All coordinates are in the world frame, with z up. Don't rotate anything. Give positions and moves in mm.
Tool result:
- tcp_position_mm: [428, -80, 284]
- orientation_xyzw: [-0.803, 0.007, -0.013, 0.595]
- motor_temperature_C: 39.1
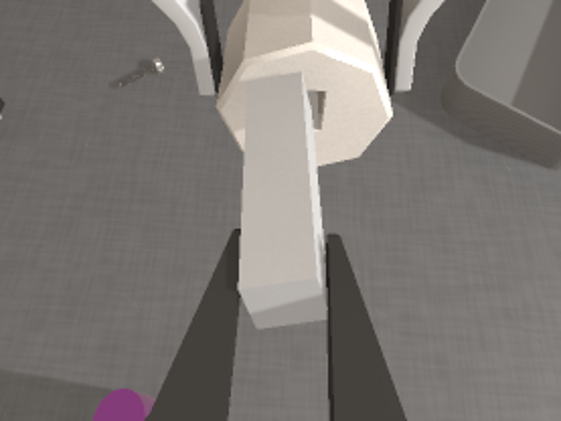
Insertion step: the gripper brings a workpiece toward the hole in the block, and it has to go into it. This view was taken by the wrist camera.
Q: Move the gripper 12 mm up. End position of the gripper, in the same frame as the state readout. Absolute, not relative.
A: [428, -80, 296]
